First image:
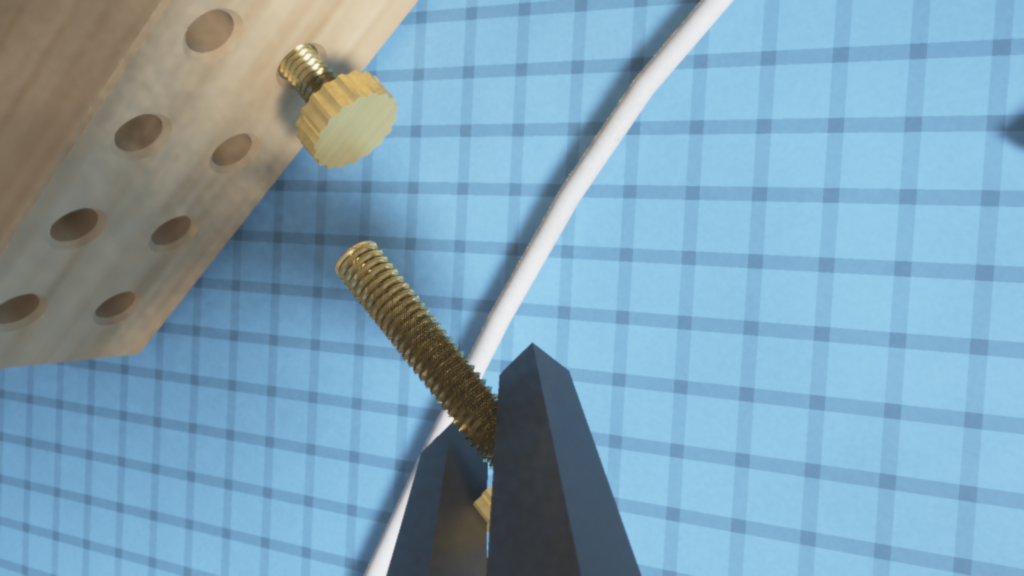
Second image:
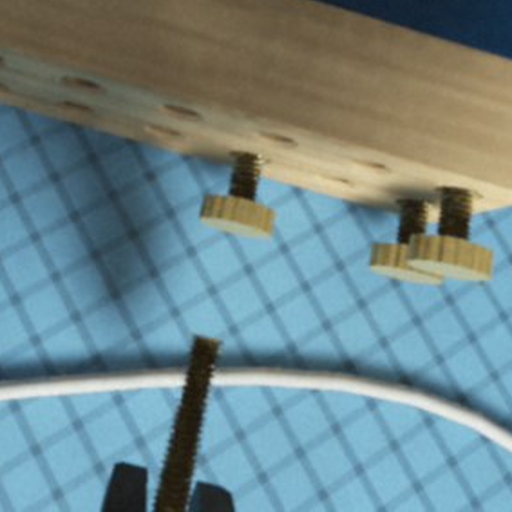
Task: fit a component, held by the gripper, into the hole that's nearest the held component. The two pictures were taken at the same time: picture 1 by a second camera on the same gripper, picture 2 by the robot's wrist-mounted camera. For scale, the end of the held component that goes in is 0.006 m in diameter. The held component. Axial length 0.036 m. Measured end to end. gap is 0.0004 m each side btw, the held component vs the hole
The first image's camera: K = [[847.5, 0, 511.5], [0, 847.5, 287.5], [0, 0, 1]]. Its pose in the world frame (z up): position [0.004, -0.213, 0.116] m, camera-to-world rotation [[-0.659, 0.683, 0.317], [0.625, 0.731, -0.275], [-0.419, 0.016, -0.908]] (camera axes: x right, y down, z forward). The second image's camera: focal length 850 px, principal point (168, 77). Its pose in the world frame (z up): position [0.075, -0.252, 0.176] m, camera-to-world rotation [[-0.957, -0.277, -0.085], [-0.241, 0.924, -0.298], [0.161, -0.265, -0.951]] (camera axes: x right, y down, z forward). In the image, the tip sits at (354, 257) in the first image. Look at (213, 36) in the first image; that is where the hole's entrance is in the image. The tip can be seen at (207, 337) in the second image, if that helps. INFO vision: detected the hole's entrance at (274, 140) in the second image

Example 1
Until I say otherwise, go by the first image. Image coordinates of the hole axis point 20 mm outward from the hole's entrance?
(300, 142)
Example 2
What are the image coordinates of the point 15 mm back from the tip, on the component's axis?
(430, 351)
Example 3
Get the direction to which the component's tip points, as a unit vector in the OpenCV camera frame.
[-0.62, -0.73, 0.28]
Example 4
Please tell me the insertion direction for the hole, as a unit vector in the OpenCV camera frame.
[-0.62, -0.73, 0.28]
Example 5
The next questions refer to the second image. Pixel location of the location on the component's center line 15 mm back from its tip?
(186, 432)
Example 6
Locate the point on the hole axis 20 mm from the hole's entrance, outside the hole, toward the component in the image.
(251, 251)
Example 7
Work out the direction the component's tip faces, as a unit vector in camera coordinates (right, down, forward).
[0.24, -0.92, 0.30]
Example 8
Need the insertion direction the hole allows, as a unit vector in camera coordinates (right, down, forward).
[0.24, -0.92, 0.30]
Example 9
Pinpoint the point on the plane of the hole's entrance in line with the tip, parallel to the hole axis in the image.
(252, 134)
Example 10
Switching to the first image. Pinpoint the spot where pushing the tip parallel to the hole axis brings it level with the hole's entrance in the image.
(198, 60)
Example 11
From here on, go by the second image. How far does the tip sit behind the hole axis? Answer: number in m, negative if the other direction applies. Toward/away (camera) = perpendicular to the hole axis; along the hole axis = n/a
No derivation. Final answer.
-0.0005
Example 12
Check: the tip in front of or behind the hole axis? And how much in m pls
0.0005 m in front
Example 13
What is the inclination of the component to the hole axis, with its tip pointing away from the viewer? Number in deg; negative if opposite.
0.0
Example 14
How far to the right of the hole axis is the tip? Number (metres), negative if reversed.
-0.0040
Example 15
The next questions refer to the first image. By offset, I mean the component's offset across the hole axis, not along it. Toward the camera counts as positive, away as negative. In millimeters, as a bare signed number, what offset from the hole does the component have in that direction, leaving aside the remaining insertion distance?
-2.1
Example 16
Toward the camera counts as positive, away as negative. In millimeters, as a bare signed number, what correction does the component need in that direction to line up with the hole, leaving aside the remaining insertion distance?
2.1
